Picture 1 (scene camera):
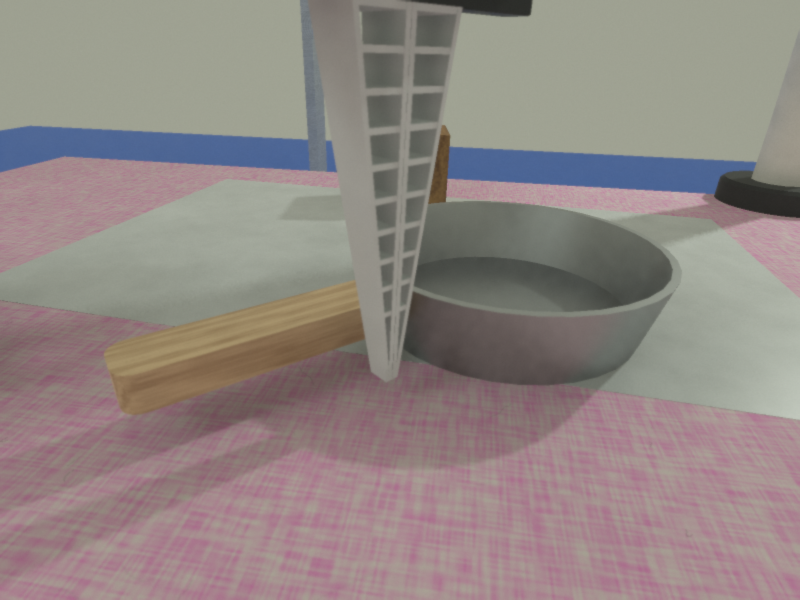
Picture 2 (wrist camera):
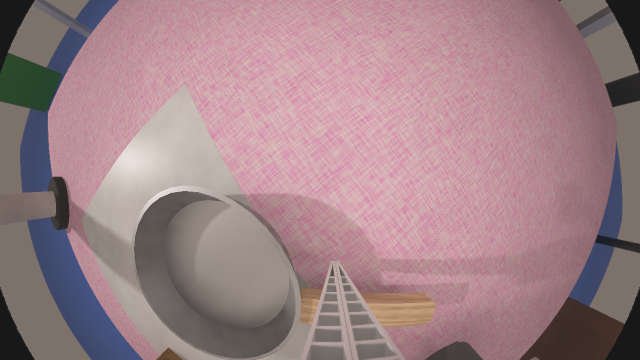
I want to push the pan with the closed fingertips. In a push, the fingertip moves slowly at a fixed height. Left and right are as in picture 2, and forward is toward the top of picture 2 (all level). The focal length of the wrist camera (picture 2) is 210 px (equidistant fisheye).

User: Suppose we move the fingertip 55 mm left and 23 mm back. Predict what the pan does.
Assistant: It slides, and turns clockwise by about 10° (seen from above).

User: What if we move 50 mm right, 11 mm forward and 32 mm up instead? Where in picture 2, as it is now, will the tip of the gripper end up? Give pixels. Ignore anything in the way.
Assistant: (423, 264)
